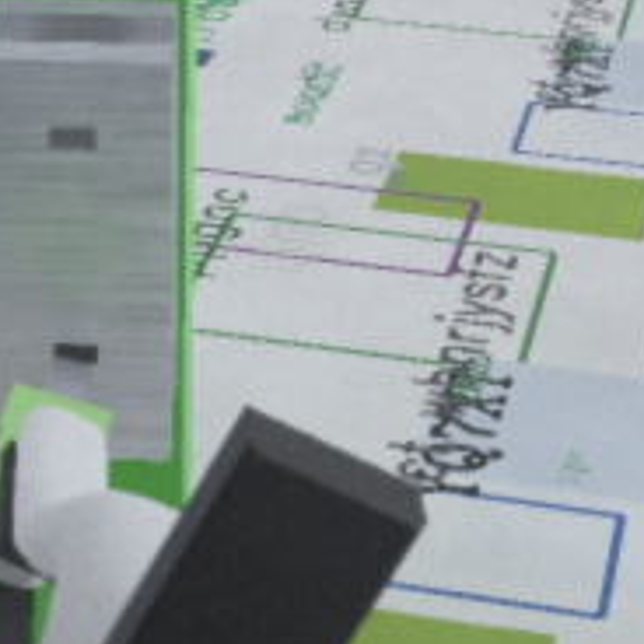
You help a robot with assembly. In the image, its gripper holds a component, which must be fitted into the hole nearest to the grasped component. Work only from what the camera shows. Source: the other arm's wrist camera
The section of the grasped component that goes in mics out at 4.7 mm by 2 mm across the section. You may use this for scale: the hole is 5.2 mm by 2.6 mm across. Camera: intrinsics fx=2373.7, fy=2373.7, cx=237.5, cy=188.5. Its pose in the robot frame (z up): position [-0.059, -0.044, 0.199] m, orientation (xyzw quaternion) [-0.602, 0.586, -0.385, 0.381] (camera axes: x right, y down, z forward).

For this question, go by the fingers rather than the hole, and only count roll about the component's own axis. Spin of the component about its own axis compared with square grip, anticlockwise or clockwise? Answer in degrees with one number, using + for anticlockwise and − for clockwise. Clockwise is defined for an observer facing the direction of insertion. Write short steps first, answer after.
Across its leading end, its midline runs from [59, 363] to [86, 371]
Square in the fingers, that would run from [60, 360] to [85, 374]
So it's rolled about 11° anticlockwise
Answer: 11
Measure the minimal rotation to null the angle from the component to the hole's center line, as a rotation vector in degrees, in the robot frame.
[0, -7, 2]
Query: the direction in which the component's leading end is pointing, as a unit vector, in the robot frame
[0.99, -0.04, -0.12]
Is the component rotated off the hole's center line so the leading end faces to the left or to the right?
Right
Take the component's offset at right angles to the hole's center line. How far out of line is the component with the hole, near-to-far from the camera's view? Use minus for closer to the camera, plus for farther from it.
+1.7 mm
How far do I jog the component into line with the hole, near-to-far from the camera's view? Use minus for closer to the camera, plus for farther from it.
-1.7 mm
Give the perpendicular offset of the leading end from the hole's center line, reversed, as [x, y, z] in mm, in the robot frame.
[0.0, -0.3, 1.7]
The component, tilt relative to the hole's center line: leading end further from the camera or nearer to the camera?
Further
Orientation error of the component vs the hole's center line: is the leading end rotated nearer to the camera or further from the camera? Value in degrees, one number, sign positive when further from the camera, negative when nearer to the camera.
7
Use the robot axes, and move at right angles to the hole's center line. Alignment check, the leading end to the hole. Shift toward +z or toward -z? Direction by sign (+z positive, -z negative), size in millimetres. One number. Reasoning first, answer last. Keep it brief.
Move to the right ≈ 0.0 mm, along [0.00, -0.99, -0.15]
Move further from the camera ≈ -1.7 mm, along [0.00, 0.15, -0.99]
z: 0.0 × -0.15 + -1.7 × -0.99 = 1.7 mm
Answer: 1.7
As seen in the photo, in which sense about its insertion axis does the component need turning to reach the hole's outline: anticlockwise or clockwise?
anticlockwise
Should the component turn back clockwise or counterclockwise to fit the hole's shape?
counterclockwise
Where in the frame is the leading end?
[73, 367]
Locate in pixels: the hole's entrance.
[75, 353]
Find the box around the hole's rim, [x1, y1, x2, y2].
[53, 343, 98, 364]
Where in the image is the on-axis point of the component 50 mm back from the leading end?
[13, 557]
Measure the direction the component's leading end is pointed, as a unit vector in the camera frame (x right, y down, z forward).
[0.05, -0.30, 0.95]
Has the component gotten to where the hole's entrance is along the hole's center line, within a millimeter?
Yes
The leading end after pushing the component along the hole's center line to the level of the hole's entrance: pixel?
[73, 366]
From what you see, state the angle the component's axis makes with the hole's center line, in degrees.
7 degrees
